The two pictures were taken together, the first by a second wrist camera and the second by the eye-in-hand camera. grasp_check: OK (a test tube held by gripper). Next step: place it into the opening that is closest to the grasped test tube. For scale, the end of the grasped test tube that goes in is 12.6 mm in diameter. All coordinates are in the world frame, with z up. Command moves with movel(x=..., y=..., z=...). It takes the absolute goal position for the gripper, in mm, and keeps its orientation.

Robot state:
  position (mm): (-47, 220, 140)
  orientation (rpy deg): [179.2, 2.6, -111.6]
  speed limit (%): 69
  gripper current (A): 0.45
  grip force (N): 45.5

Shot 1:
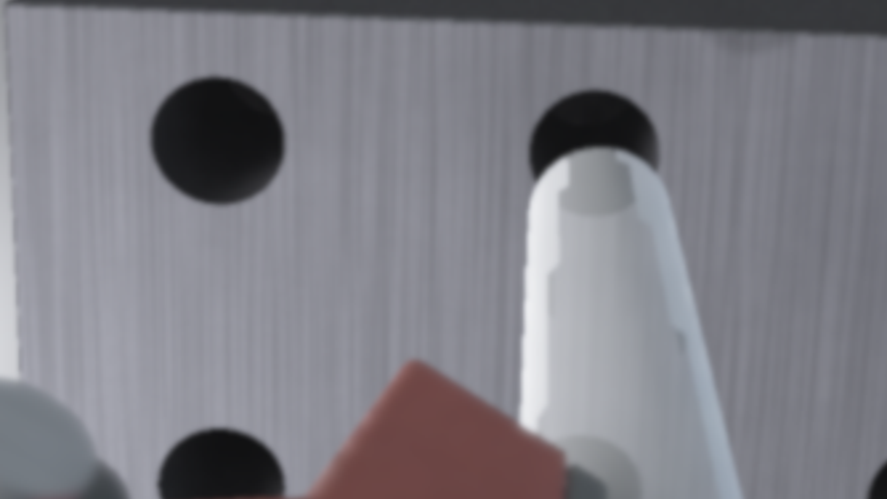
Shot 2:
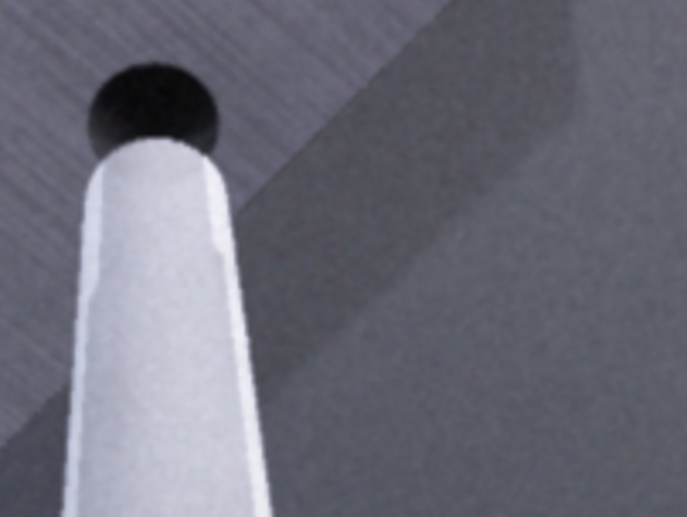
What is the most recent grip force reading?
45.5 N
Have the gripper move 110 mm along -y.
movel(x=-47, y=110, z=140)
